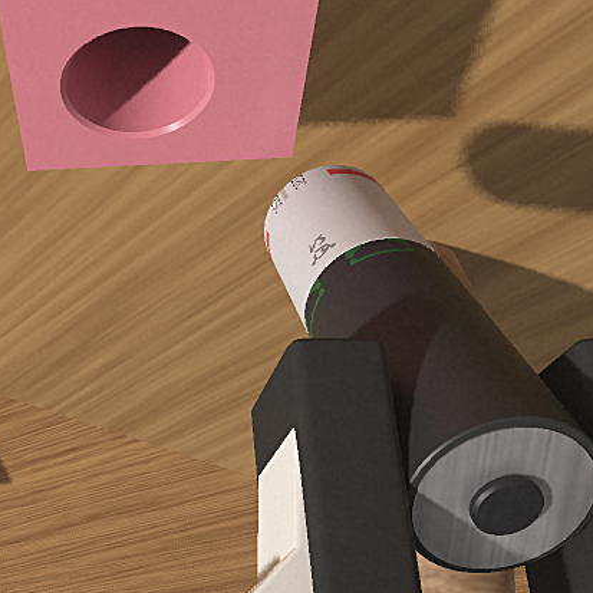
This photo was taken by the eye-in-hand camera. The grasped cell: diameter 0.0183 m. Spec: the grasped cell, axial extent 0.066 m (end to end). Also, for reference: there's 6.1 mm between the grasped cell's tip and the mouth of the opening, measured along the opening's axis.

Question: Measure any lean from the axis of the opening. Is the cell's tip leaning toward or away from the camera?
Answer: It's leaning away from the camera.
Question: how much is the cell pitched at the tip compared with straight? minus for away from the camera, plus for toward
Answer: -29°
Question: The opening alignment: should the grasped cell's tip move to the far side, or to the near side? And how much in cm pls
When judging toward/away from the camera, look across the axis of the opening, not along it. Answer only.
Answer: 2.7 cm to the near side
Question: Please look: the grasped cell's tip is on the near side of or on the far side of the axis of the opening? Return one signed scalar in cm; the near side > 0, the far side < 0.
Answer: -2.7
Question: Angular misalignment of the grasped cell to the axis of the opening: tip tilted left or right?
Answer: Left
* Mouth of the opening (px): [136, 86]
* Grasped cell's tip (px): [326, 223]
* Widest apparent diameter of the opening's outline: 145 px
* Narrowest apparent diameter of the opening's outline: 104 px
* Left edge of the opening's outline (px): [66, 96]
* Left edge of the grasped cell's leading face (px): [263, 234]
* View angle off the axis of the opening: 46 degrees
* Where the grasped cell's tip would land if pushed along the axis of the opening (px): [321, 190]
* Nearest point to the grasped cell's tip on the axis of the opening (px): [137, 121]
